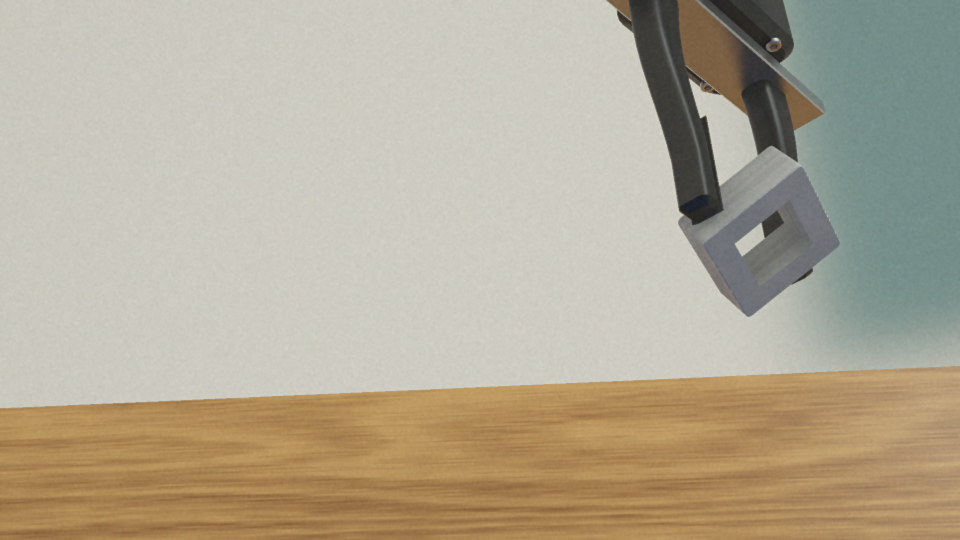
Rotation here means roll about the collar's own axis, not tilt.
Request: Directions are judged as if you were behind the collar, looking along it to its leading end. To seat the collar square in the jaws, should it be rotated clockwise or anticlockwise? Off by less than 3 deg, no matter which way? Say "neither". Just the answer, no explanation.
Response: clockwise

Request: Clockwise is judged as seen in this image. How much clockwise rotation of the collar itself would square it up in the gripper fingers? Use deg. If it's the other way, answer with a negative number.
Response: -18

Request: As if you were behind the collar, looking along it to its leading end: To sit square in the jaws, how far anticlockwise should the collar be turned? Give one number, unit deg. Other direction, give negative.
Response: -18
